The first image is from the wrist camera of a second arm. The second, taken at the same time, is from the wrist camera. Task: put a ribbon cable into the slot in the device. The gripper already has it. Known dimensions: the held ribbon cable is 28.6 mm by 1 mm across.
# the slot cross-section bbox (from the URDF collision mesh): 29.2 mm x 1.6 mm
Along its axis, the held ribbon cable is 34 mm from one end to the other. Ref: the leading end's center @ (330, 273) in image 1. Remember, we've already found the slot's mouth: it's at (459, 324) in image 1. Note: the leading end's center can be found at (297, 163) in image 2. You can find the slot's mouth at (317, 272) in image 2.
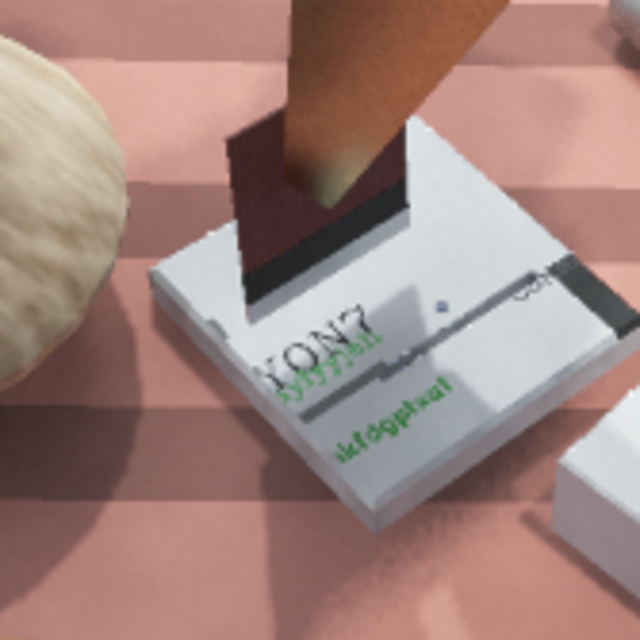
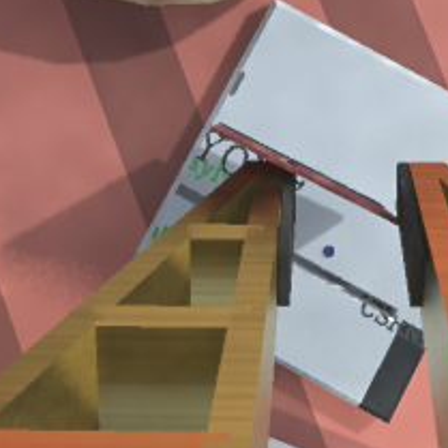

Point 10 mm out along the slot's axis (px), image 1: (460, 279)
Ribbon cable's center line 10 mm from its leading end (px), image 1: (326, 223)
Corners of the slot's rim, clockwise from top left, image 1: (375, 373), (532, 270), (539, 277), (382, 380)
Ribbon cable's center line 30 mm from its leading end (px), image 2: (306, 175)
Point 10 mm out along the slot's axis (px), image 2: (318, 284)
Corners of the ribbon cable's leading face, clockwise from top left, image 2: (222, 122), (376, 200), (373, 205), (219, 127)
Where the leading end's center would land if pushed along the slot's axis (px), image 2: (297, 160)
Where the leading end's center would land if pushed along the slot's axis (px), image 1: (332, 302)

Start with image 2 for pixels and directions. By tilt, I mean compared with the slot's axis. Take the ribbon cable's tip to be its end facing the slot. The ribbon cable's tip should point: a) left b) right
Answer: b

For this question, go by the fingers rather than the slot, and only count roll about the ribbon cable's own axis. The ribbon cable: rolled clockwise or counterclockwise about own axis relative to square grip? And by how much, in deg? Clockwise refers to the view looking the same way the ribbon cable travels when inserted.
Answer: Clockwise, 26°

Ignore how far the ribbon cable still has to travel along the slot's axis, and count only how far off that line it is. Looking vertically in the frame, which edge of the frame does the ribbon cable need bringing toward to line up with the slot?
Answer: The bottom edge

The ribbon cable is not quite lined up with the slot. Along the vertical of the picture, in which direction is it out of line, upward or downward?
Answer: Upward

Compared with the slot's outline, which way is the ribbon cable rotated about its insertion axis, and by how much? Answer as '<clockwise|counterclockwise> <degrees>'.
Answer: counterclockwise 2

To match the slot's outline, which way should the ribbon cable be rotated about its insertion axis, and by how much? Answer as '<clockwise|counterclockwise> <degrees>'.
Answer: clockwise 2

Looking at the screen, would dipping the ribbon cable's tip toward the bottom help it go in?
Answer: No

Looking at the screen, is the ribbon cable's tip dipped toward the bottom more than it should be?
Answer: Yes

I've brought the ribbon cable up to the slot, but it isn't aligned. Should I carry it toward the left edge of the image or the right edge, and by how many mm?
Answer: The right edge, 3 mm

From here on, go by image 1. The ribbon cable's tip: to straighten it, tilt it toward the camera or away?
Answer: Away, by 3°.

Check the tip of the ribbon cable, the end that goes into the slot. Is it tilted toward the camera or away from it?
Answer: Toward the camera
